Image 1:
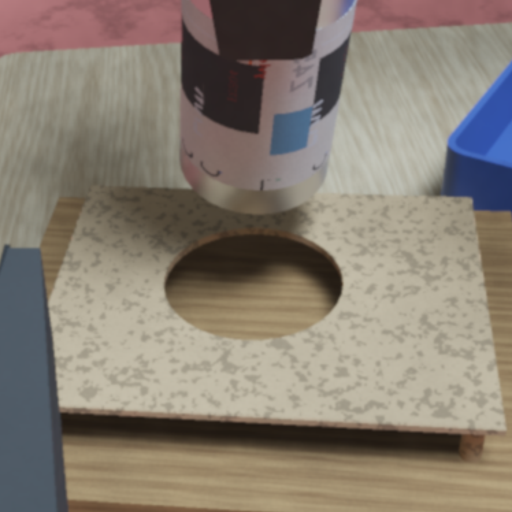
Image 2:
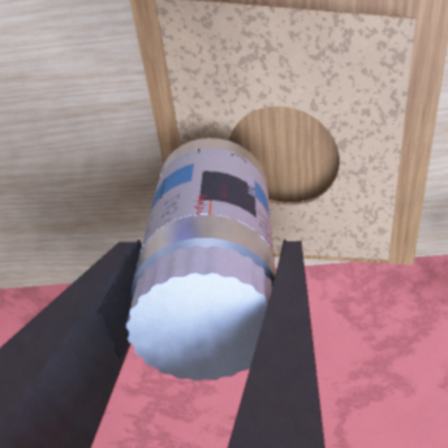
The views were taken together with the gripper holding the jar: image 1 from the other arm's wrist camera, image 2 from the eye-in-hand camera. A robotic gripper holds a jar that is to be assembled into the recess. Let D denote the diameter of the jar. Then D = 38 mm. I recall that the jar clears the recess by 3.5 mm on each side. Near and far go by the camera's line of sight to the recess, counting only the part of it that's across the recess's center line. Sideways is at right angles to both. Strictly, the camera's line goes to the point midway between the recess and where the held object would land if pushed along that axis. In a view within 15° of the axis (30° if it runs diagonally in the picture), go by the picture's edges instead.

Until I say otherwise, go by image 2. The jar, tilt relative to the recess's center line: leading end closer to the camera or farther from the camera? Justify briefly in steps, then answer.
If it were straight, the jar would be seen about 36° from end-on
It's seen about 27° from end-on
Its back end leans 36 - 27 = 9° closer to the camera, so its leading end points farther from the camera
Final answer: farther
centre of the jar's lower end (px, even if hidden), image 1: [253, 164]
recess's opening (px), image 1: [253, 280]
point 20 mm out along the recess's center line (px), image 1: [252, 215]
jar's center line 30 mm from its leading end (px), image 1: [261, 73]
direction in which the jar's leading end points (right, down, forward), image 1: [-0.04, 0.63, 0.78]
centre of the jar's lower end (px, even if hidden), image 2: [214, 184]
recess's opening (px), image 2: [284, 159]
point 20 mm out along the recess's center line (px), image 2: [276, 185]
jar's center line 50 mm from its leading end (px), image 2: [209, 259]
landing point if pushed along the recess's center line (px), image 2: [226, 158]
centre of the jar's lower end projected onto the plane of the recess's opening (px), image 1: [254, 226]
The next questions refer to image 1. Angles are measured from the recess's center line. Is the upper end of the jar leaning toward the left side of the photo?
No
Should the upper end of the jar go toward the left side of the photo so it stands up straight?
Yes
